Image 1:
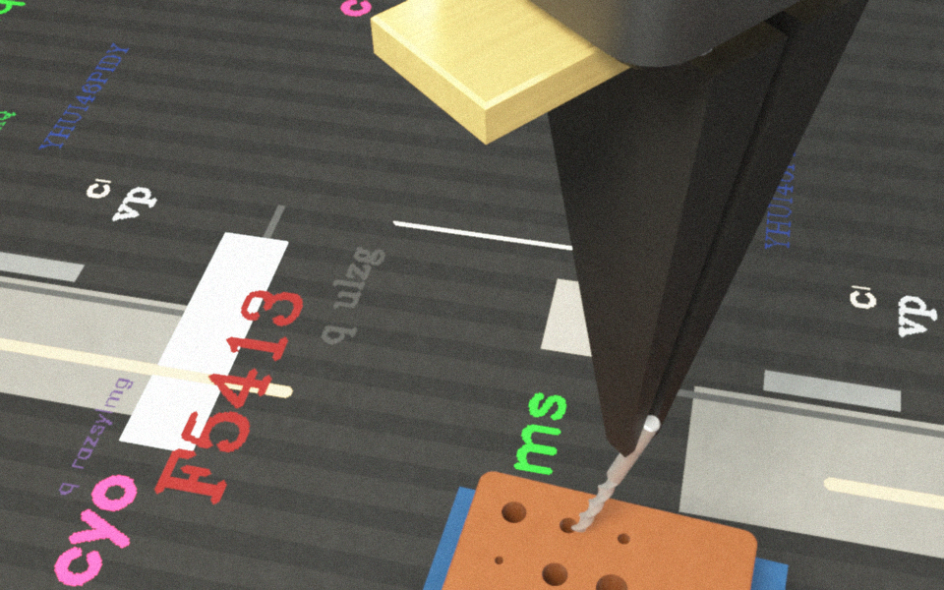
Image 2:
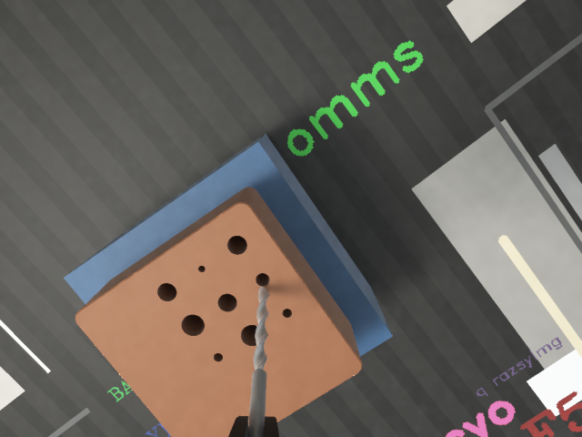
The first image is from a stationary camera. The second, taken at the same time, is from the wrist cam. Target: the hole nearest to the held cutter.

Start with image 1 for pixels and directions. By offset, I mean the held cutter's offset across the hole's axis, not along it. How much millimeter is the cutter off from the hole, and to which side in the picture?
2.5 mm to the right
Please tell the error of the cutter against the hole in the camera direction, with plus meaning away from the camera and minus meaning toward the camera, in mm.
-1.6 mm
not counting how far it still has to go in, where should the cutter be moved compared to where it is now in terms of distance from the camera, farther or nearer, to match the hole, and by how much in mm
farther, 1.6 mm
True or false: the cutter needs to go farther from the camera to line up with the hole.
True
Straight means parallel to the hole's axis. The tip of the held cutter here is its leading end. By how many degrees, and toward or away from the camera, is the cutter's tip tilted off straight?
10 degrees, away from the camera.
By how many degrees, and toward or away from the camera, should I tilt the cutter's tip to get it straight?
10 degrees, toward the camera.
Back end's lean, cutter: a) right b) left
a
